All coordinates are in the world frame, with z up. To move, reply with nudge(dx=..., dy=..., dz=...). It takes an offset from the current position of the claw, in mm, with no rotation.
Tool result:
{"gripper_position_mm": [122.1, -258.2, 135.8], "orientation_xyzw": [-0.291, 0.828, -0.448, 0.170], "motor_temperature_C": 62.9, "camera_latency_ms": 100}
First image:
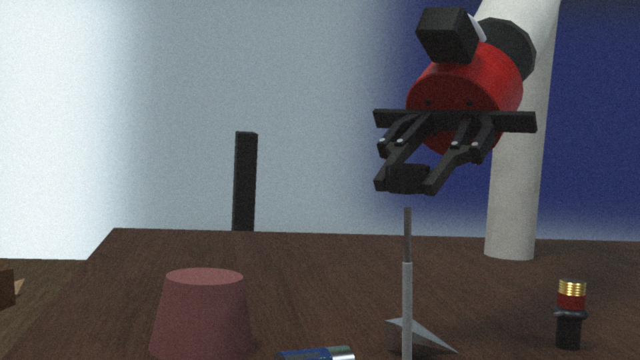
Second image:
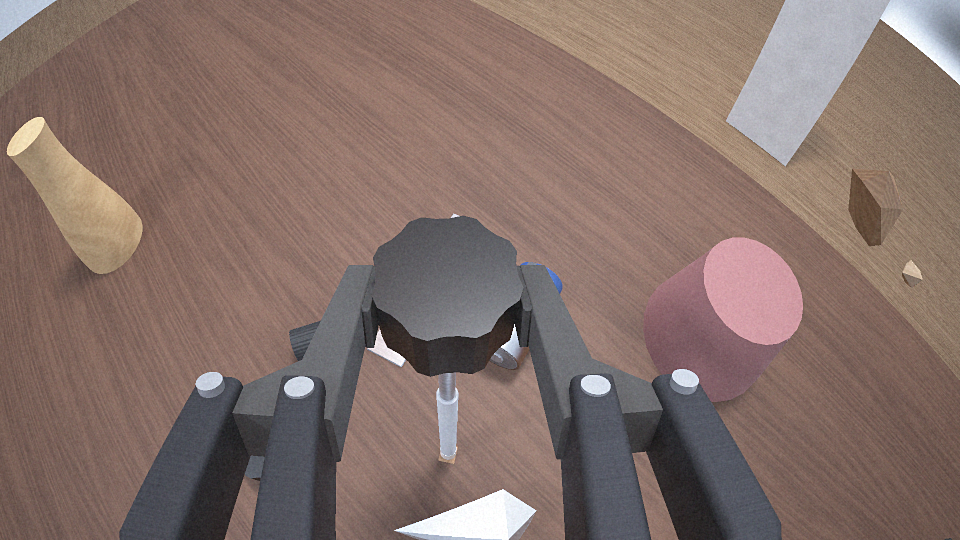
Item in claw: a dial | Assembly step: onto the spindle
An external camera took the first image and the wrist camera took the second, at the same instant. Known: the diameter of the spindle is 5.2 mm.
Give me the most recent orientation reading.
[-0.291, 0.828, -0.448, 0.170]
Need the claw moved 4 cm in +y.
nudge(dx=0.0, dy=40.0, dz=0.0)
